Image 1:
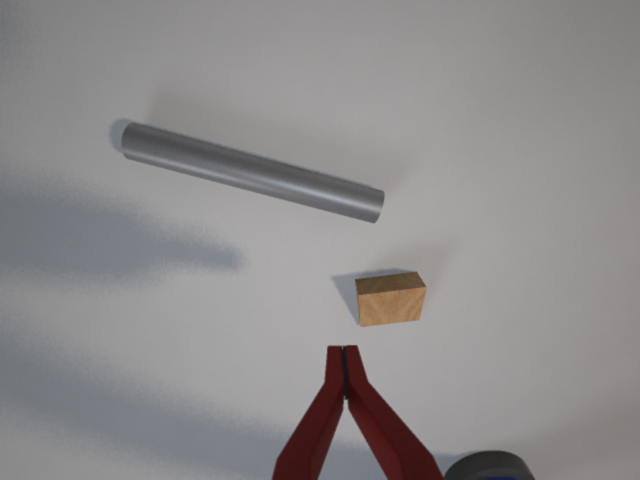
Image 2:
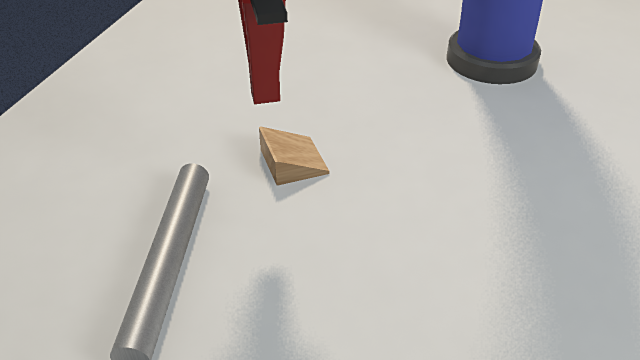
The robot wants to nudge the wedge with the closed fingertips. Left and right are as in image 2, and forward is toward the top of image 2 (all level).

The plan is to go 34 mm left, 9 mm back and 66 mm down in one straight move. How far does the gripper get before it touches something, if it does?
All the way
